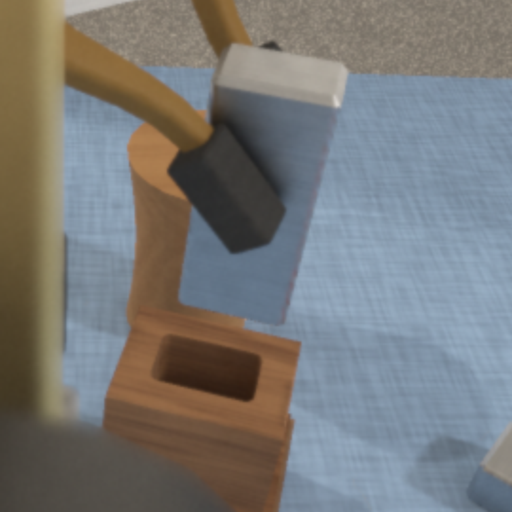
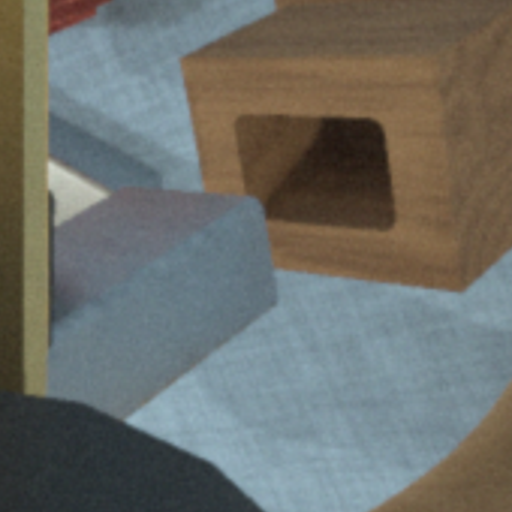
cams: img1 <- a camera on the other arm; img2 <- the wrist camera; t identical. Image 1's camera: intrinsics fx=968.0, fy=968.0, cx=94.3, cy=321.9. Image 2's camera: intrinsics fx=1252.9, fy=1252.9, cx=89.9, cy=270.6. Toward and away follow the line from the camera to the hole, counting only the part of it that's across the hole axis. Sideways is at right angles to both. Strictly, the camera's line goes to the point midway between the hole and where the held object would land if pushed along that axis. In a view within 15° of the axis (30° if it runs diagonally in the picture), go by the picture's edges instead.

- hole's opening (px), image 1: [207, 366]
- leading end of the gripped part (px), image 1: [235, 297]
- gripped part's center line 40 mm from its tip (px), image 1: [275, 100]
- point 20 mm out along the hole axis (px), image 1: [221, 288]
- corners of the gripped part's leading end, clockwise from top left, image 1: [195, 270], [285, 290], [277, 326], [183, 304]
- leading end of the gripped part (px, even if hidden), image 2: [203, 240]
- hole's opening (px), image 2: [312, 171]
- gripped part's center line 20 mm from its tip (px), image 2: [77, 323]
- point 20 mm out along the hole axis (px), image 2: [206, 241]
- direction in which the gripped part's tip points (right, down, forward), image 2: [0.66, -0.41, 0.63]
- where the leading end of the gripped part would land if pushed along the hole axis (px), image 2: [295, 180]
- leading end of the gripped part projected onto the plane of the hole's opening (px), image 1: [221, 365]
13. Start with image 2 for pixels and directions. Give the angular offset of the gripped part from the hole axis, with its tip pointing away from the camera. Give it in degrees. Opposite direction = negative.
0
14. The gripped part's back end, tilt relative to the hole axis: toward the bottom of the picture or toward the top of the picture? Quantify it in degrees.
0°
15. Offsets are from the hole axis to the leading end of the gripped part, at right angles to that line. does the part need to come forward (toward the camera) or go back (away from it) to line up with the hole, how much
forward, 2.8 mm
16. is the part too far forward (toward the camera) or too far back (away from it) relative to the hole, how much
too far back, 2.8 mm
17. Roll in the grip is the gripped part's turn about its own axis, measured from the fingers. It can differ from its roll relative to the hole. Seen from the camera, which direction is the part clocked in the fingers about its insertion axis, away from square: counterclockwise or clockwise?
counterclockwise
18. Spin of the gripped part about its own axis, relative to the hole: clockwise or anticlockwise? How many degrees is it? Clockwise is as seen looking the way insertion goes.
0°
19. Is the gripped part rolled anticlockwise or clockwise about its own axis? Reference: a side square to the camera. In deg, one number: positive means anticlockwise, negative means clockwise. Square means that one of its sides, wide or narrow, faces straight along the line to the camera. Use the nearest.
-31
